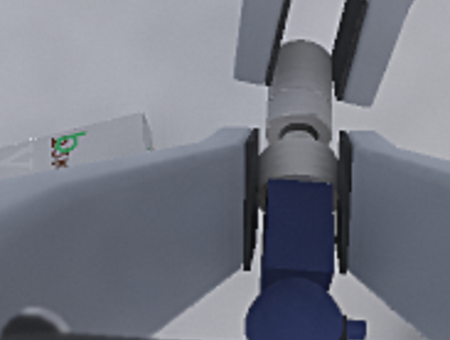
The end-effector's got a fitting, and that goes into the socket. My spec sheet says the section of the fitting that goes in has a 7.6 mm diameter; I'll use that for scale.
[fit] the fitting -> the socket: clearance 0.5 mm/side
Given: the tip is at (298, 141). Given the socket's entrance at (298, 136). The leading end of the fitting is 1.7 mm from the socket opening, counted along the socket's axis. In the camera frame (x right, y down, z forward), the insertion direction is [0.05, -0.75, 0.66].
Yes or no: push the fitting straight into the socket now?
Yes. It's lined up and straight, so slide it straight in.
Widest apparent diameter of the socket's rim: 39 px
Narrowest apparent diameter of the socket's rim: 26 px
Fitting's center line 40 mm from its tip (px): (294, 304)
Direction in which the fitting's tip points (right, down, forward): [0.04, -0.75, 0.66]
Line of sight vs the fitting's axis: 49°
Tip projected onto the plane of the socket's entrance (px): (298, 136)
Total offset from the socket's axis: 0 mm
